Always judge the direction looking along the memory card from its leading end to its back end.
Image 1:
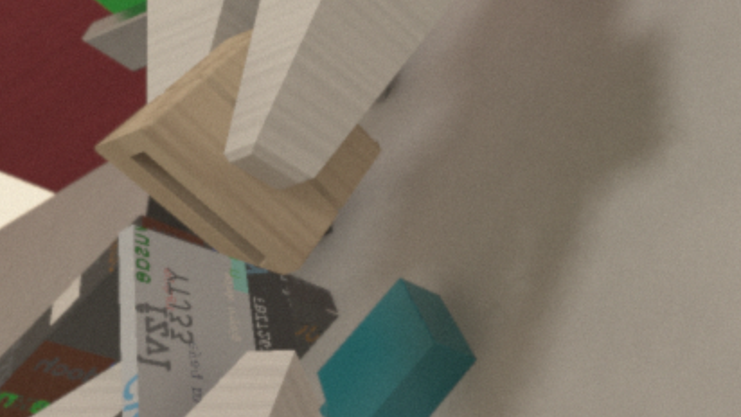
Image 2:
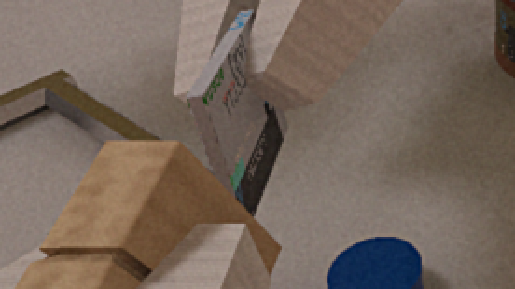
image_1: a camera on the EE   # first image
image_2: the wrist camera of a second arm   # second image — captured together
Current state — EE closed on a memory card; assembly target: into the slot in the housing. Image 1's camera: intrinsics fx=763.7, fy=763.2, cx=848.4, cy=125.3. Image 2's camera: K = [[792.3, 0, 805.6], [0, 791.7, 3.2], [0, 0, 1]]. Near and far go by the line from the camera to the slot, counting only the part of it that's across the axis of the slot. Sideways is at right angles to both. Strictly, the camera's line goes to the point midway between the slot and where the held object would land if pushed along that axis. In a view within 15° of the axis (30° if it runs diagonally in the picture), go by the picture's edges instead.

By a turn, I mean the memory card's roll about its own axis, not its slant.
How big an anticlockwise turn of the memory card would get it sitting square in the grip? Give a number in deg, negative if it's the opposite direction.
21
